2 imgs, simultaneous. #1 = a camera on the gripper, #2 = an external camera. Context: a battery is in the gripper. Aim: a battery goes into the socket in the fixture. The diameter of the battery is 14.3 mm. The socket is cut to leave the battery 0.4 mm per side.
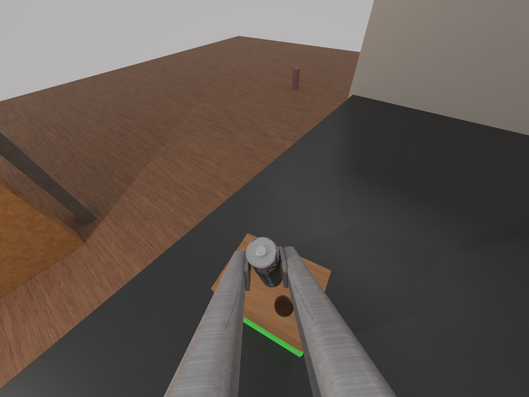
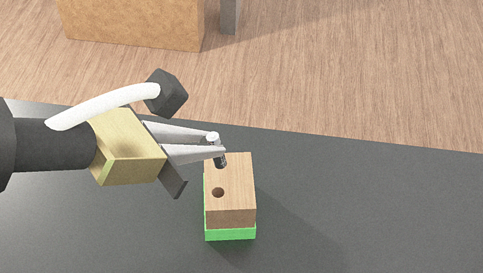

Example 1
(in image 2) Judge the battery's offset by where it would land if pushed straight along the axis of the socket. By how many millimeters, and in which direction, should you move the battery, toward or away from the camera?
12.1 mm toward the camera
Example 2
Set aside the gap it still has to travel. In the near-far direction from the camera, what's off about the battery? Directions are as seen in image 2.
It's too far from the camera.
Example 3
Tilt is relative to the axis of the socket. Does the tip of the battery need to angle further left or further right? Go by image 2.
Further left
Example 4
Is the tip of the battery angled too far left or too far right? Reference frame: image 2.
Too far right
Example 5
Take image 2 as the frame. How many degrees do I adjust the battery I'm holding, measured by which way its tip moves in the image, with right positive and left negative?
-10°
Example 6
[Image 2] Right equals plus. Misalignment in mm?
3.2 mm
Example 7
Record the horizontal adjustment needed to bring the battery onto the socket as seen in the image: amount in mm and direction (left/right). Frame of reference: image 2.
3.2 mm left
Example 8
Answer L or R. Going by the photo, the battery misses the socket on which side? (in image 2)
R
